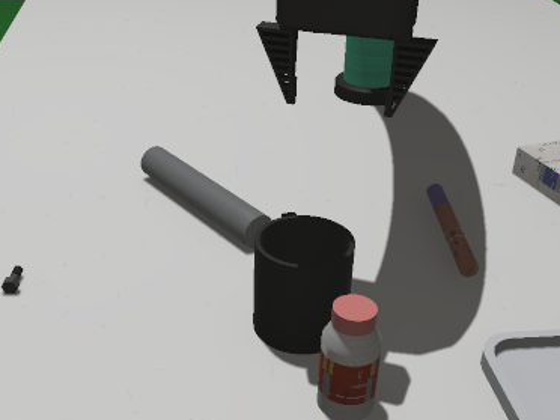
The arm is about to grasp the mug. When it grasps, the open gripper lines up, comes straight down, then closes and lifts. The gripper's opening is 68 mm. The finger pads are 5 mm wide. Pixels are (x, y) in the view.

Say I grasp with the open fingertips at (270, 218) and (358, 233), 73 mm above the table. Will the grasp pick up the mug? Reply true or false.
false
